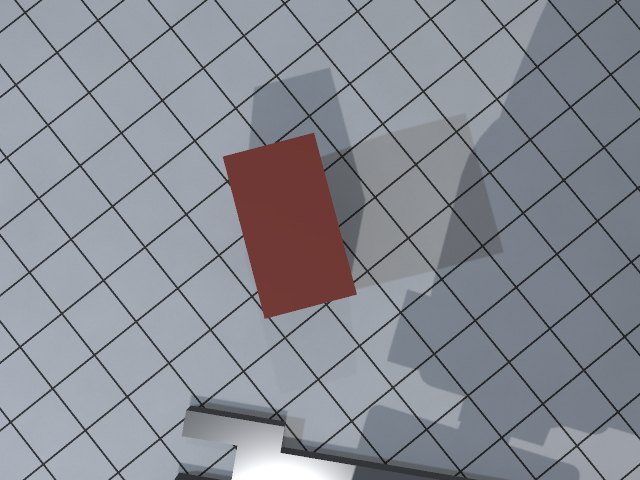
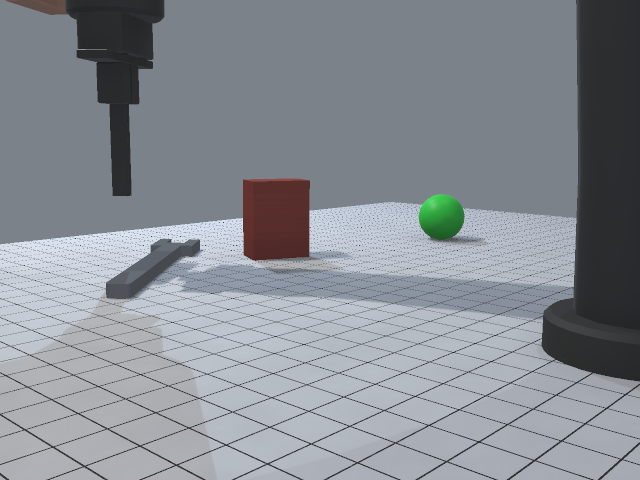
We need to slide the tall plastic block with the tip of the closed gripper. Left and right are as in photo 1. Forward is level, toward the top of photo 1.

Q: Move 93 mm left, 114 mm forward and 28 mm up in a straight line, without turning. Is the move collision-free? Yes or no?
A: Yes
